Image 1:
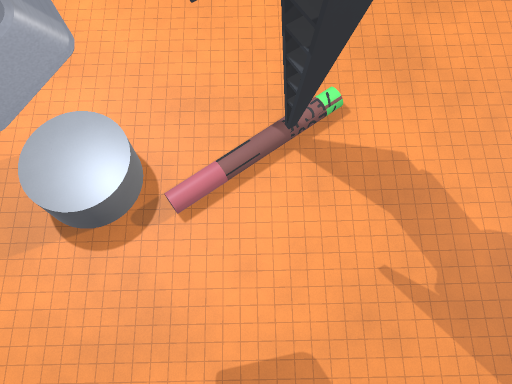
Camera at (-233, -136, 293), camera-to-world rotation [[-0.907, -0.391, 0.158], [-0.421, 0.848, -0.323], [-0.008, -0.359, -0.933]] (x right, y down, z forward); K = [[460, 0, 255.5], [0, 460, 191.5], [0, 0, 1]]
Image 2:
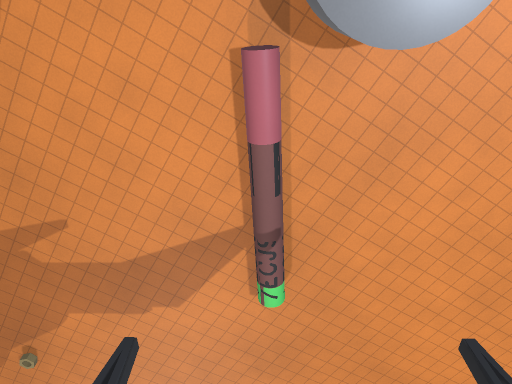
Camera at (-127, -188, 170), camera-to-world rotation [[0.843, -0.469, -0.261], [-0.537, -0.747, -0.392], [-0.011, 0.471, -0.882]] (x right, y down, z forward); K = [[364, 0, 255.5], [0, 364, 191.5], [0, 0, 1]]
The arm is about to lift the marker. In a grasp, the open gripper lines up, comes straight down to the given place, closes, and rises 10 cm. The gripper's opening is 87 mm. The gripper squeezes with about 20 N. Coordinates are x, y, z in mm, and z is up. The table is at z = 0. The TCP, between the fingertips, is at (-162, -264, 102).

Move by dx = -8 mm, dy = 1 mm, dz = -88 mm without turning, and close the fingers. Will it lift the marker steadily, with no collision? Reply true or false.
false

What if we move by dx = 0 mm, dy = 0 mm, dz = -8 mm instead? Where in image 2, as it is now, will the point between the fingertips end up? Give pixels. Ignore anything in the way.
(295, 320)

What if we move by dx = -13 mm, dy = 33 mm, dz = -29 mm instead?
(200, 219)

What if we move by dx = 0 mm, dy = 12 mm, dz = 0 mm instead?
(275, 316)

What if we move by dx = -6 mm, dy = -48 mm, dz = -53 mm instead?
(328, 311)

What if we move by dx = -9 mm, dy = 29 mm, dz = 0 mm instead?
(208, 287)

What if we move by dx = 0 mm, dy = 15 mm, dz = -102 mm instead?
(265, 155)
